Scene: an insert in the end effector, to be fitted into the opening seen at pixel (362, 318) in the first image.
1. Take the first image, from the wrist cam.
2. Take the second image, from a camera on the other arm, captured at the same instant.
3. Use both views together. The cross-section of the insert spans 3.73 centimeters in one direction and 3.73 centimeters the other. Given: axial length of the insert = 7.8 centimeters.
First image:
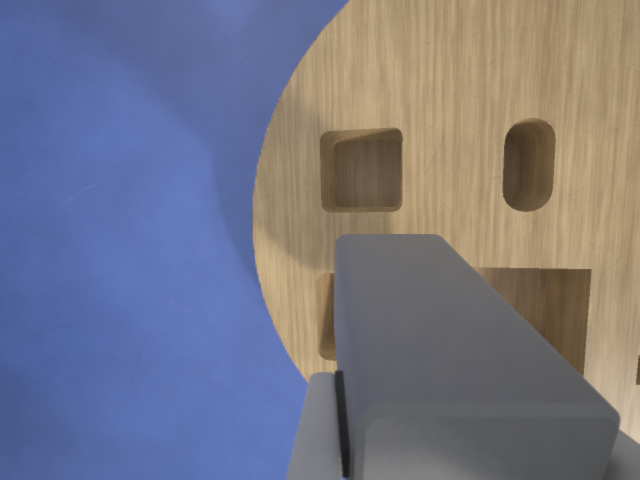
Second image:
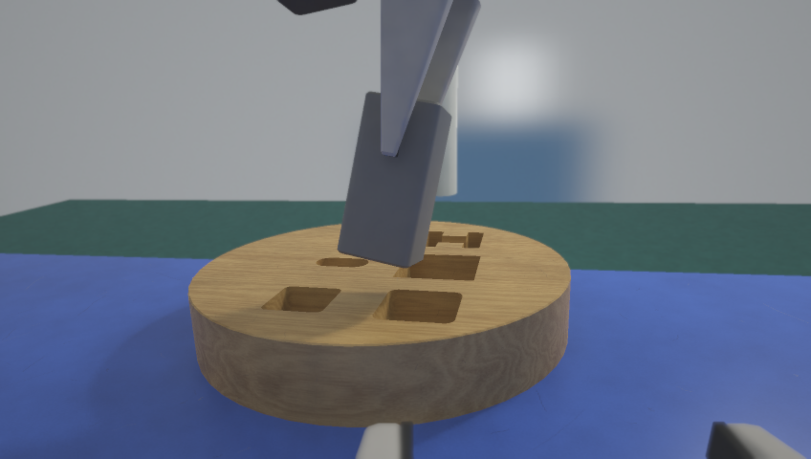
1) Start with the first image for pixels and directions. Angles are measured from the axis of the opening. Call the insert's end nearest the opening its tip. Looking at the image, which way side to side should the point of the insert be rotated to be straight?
Right
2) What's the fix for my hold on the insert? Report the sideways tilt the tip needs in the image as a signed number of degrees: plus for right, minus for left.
12°
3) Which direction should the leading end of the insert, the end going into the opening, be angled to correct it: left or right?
right
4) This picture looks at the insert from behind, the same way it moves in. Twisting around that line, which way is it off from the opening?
Clockwise.
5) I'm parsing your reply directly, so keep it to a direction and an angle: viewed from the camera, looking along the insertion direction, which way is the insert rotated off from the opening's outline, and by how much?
clockwise 2°
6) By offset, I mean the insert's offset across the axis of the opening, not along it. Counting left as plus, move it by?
7 mm
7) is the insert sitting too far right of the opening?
yes
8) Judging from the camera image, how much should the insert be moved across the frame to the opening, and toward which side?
7 mm toward the left
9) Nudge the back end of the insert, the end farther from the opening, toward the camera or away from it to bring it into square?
Toward the camera
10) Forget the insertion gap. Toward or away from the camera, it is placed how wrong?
Too much toward the camera
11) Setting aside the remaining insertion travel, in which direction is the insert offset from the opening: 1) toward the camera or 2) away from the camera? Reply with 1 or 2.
1
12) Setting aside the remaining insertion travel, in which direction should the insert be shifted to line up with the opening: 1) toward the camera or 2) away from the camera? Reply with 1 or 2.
2
